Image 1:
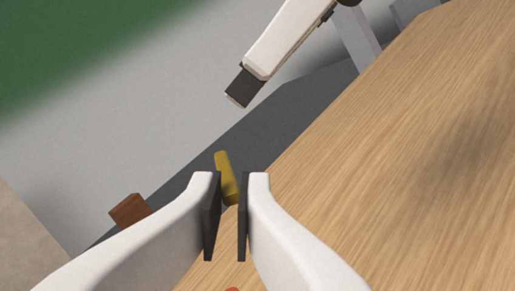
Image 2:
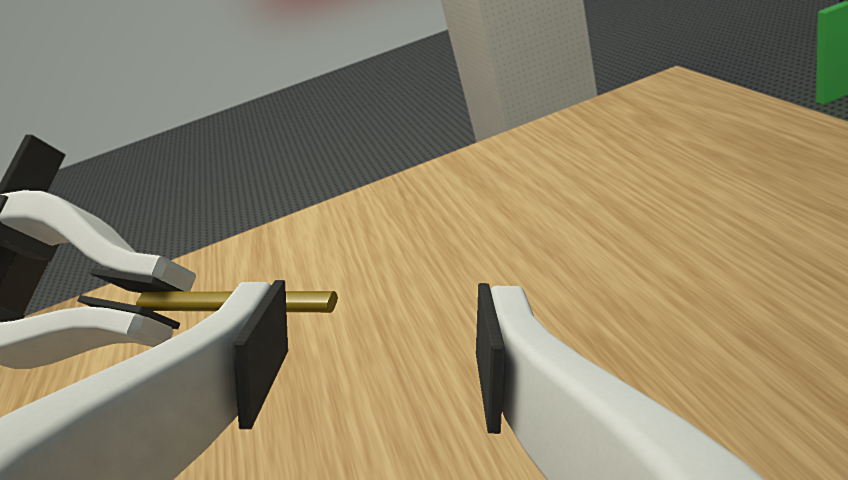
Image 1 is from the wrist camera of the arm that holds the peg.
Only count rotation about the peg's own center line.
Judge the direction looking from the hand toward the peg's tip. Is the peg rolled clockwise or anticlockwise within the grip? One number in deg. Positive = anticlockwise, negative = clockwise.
18
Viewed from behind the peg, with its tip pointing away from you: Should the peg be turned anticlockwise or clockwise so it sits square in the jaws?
Clockwise
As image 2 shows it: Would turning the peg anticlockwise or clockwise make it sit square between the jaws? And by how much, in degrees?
Anticlockwise, 18°
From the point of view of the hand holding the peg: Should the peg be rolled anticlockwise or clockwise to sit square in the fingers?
Clockwise
